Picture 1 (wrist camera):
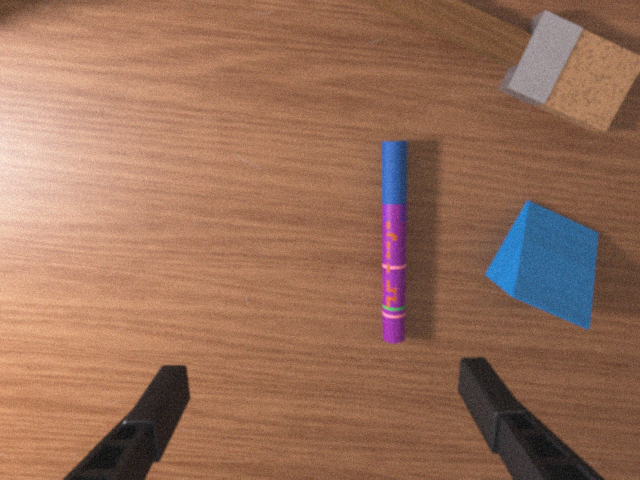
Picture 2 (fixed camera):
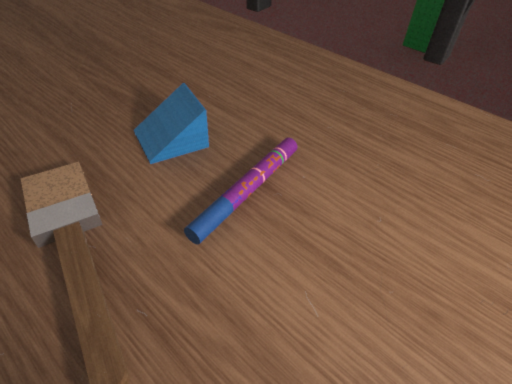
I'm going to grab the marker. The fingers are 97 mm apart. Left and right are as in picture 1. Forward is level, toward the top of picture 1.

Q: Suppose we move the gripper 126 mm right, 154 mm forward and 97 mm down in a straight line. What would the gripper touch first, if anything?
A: Nothing
